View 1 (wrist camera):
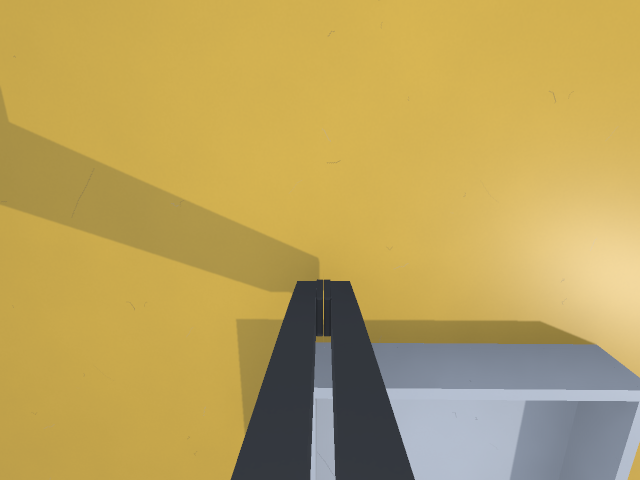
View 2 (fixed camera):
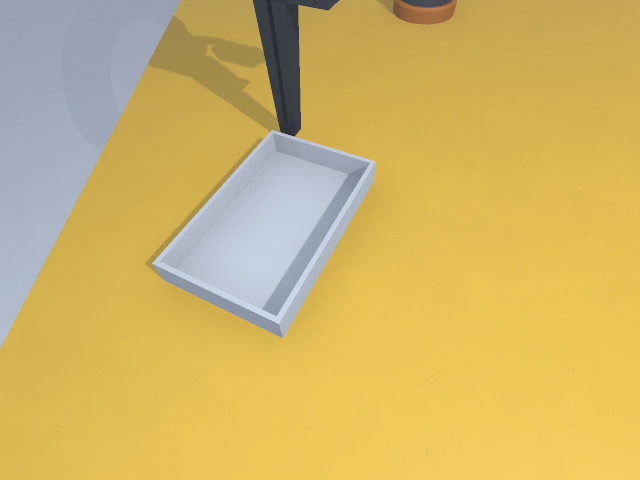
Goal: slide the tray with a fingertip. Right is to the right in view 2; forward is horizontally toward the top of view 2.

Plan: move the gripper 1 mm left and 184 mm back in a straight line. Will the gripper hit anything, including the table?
Yes.
